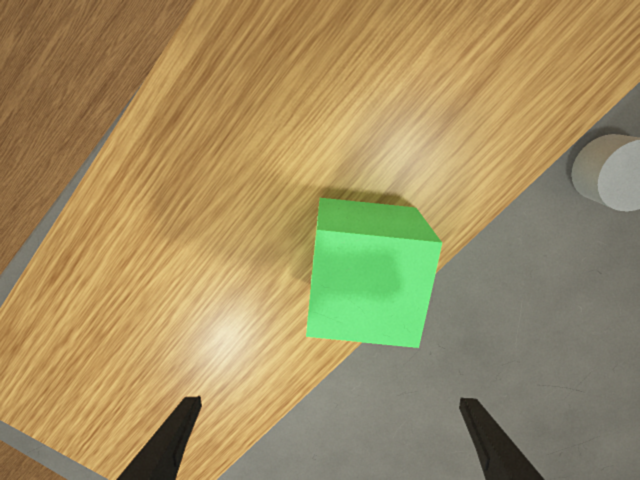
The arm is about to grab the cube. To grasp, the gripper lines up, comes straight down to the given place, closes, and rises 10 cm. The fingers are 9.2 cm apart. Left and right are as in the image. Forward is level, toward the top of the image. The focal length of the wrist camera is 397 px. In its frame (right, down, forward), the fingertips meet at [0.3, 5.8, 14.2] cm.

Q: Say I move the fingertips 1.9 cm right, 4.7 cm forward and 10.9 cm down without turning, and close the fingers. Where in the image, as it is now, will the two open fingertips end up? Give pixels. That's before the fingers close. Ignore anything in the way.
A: [283, 197] and [444, 196]

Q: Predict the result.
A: It slips out as the fingers close.
